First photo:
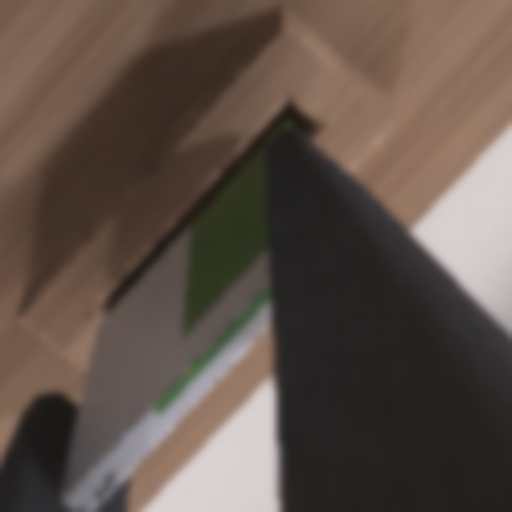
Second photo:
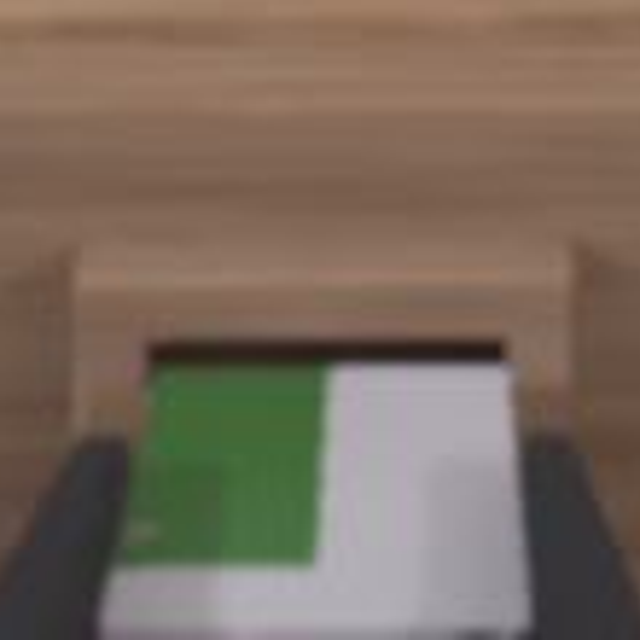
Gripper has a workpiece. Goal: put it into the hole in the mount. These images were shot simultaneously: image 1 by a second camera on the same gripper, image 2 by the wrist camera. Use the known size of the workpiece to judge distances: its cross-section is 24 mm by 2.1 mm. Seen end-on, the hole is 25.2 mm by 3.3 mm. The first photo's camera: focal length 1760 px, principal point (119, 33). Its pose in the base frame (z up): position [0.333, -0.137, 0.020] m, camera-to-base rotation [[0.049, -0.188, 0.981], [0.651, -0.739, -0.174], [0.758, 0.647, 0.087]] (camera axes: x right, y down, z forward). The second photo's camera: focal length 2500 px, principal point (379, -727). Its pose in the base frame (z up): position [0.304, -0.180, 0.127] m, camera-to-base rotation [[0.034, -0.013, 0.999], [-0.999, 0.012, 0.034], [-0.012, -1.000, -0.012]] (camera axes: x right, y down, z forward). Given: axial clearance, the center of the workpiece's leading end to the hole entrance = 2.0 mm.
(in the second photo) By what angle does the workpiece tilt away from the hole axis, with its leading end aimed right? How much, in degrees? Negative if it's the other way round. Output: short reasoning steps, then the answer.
Leading end at (331, 382)
30 mm back along its center line: (316, 624)
If it were straight, that would be at (314, 624)
The difference has a component of 2.1 px right
At about 17.74 px/mm, that's 2.1 / 17.74 = 0.1 mm
Its tail end leans asin(0.1 / 30) = 0° that way
So: 0
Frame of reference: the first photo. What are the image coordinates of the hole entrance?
(203, 221)
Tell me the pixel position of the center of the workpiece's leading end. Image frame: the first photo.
(199, 233)
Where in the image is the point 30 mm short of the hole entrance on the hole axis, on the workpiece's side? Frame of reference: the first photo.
(197, 357)
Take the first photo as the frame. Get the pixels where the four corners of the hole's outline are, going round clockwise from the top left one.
(288, 100), (319, 125), (121, 338), (92, 314)
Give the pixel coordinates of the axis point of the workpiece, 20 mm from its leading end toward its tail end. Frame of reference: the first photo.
(193, 321)
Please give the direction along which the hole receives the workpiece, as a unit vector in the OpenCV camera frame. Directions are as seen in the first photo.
[0.06, -0.20, 0.98]
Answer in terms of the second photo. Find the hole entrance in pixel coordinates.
(324, 369)
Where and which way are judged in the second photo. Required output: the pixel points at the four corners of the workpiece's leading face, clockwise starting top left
(155, 368), (506, 365), (507, 395), (156, 398)
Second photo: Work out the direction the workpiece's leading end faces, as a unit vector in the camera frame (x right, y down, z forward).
[0.01, -0.01, 1.00]
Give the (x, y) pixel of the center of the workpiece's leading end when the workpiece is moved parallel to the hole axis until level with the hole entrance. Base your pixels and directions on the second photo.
(332, 369)
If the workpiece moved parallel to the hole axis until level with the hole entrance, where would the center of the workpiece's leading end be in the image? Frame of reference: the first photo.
(199, 226)
